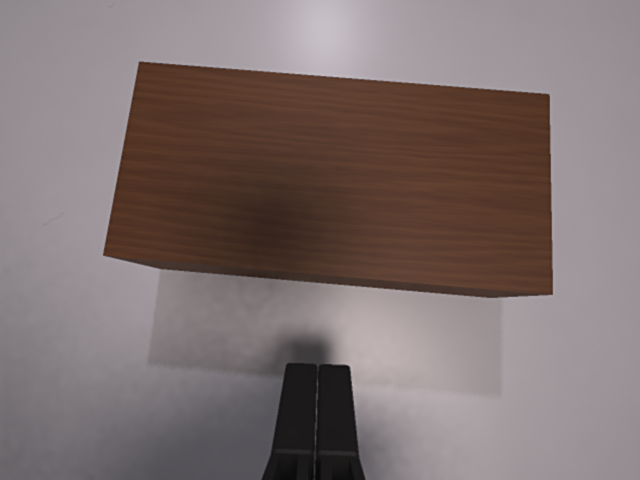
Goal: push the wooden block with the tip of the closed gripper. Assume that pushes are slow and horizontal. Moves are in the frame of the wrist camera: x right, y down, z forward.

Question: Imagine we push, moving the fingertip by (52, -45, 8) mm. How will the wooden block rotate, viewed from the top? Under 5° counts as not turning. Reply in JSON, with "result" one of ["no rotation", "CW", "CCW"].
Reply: {"result": "CCW"}

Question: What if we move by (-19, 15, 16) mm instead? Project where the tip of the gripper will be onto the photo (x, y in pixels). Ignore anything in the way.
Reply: (258, 415)

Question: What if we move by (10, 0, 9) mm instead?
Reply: (349, 375)
